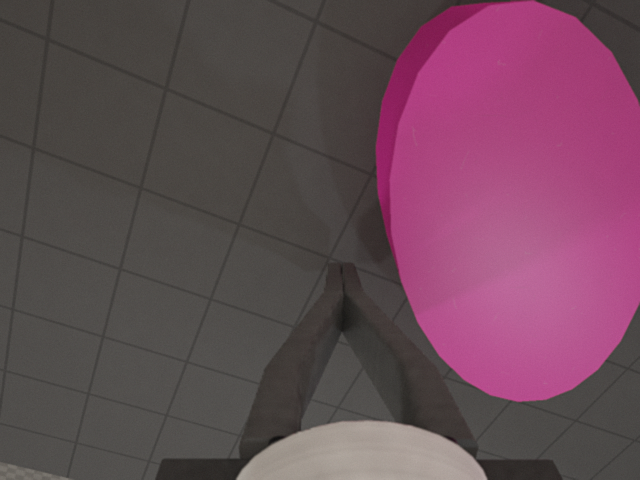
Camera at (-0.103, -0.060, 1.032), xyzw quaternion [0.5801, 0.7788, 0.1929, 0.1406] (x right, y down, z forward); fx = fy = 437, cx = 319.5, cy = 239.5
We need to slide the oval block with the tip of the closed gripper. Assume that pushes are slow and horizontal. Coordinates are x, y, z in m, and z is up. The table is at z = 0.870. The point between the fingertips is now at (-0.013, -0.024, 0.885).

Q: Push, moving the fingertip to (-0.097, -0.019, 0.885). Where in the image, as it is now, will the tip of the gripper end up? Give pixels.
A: (438, 76)

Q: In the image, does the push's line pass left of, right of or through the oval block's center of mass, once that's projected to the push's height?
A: Left of it

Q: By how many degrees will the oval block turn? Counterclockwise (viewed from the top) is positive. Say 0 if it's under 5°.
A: -22
